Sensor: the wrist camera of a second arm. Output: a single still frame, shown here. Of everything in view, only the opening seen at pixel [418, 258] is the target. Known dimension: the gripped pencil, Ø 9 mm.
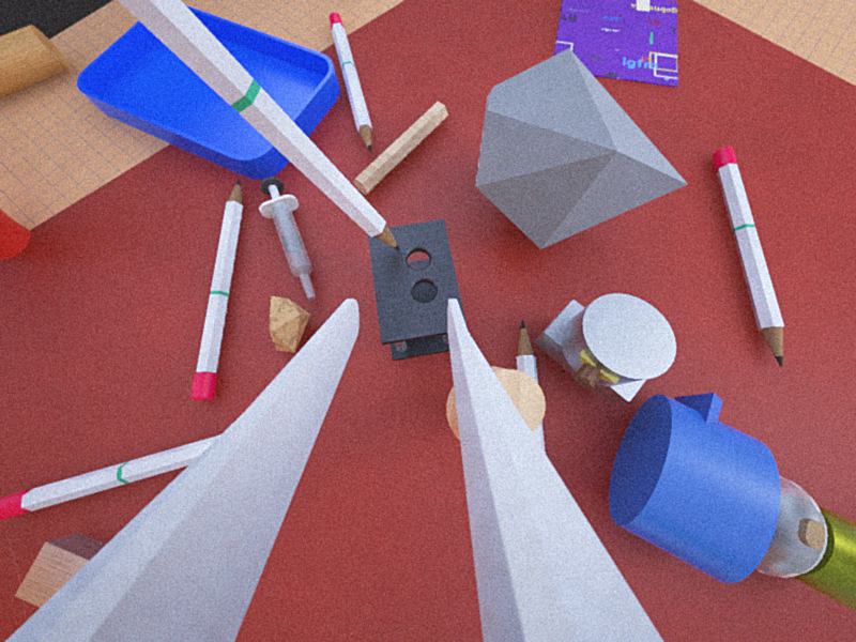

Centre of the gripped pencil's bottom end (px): (399, 250)
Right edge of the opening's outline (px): (430, 256)
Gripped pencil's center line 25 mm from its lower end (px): (365, 216)
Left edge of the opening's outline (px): (406, 260)
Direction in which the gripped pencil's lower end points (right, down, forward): [0.41, 0.30, 0.86]
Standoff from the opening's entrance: 0 mm
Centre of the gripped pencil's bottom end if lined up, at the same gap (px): (418, 257)
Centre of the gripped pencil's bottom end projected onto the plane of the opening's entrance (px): (399, 250)
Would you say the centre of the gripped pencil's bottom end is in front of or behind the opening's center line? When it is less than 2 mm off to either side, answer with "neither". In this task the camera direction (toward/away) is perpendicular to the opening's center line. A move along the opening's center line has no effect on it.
Behind
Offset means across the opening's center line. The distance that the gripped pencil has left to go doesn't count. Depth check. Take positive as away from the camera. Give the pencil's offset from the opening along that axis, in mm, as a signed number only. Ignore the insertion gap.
+5
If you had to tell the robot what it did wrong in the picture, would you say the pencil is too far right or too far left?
I'd say it's too far left.
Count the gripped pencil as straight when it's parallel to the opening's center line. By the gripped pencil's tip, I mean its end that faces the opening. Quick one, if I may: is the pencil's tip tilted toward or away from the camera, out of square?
Toward
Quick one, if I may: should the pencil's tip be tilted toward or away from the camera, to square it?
Away
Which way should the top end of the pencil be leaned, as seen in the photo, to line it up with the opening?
Right
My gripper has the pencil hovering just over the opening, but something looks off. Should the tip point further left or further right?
Further left.
